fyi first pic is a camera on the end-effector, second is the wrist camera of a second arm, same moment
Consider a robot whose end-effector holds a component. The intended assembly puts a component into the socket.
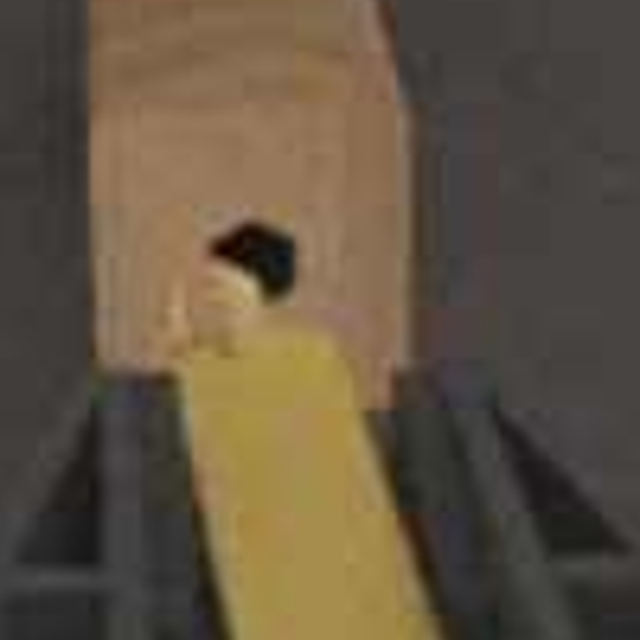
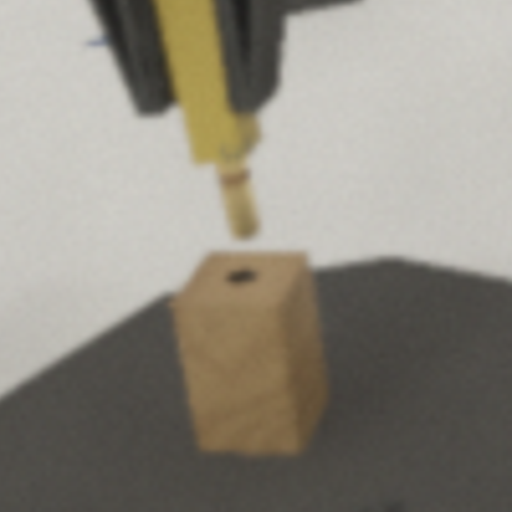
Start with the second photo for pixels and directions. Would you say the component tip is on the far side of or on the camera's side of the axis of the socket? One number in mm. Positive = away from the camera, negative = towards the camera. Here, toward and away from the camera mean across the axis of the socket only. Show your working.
The second photo: tip at [246, 235], socket at [241, 276]
The first photo: tip at [214, 300], socket at [252, 265]
Let g be the gap along the axis, d the offset away from the second photo's camera, and s the offset to the right in the second photo
s ≈ 1.9 mm
In the second photo it looks 6.7 mm out along the axis: 0.91 g + 0.42 d = 6.7
In the first photo it looks 1.7 mm out along the axis: 0.43 g + 0.88 d + 0.22 s = 1.7
Solving: g = 8.6 mm, d = -2.8 mm
Answer: -2.8
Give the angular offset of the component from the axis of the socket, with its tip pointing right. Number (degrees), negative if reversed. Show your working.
Tip at [246, 235]
30 mm back along its center line: [209, 64]
If it were straight, that would be at [222, 62]
The difference has a component of 12.2 px left
At about 6.31 px/mm, that's 12.2 / 6.31 = 1.9 mm
Its back end leans asin(1.9 / 30) = 4° that way, so its tip points right
Answer: 4
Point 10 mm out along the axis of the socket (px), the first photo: [263, 338]
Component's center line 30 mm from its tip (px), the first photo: [286, 563]
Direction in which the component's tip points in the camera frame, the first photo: [-0.10, -0.32, 0.94]
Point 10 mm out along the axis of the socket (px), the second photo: [233, 223]
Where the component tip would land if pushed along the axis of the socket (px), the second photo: [253, 281]
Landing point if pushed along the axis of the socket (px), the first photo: [207, 239]
